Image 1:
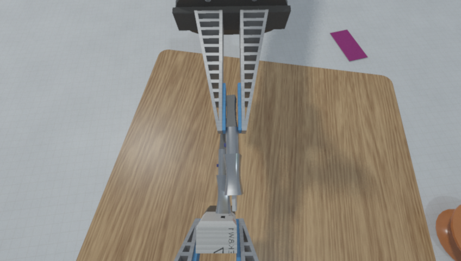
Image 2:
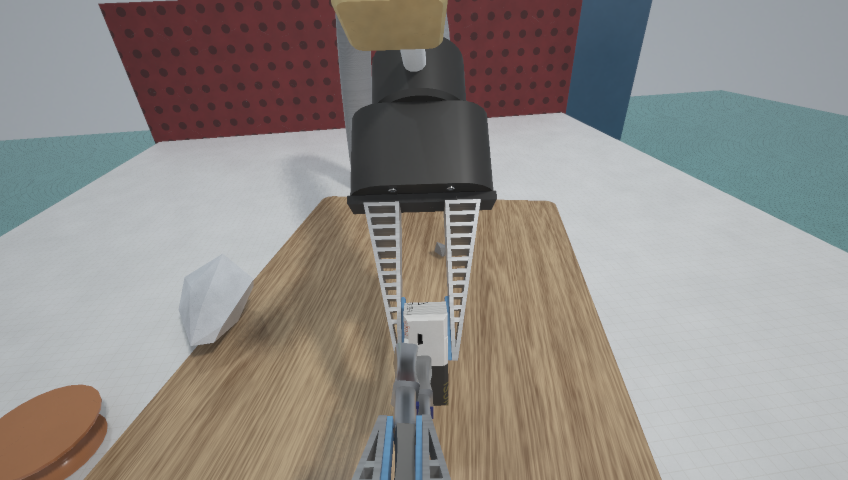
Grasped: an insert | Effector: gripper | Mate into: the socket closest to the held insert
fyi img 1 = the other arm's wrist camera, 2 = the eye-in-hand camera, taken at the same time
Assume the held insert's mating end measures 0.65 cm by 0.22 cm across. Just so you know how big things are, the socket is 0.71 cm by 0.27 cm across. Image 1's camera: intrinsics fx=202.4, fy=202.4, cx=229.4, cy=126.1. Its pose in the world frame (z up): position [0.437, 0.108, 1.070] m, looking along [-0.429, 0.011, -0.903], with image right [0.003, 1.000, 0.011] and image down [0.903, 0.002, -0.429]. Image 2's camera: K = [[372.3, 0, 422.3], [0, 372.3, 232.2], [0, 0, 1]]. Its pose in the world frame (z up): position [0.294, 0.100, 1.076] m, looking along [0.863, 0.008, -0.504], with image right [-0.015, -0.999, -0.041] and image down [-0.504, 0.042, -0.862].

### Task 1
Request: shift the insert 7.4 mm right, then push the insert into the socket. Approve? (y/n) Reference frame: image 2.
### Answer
No. Swing the insert's back end 3° closer to the camera, pivoting on its leading end. Roll it 10° counterclockwise, as seen from its back end. Then make that move, and slide it straight in.
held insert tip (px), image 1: [234, 210]
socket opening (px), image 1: [223, 216]
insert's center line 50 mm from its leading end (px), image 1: [232, 133]
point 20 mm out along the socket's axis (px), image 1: [223, 184]
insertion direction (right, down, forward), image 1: [0.00, 0.98, -0.21]
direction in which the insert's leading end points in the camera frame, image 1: [0.03, 0.97, -0.26]
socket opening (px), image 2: [420, 339]
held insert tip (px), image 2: [405, 343]
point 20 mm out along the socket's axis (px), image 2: [420, 363]
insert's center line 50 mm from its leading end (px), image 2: [404, 423]
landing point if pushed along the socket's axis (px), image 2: [406, 339]
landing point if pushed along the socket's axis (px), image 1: [234, 217]
